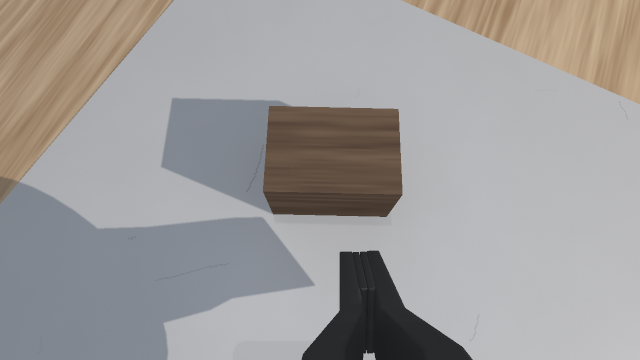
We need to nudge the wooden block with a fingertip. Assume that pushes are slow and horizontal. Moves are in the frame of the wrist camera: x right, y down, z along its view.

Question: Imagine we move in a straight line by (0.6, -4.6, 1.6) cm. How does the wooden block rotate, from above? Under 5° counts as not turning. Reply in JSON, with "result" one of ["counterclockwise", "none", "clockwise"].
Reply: {"result": "counterclockwise"}

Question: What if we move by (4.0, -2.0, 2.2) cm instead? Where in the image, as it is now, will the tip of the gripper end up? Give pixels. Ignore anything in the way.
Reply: (456, 213)

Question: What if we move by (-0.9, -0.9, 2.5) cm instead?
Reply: (329, 242)

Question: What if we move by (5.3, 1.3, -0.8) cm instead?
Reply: (533, 331)

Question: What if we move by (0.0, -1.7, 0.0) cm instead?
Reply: (358, 229)

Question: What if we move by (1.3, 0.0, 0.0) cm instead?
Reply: (398, 281)
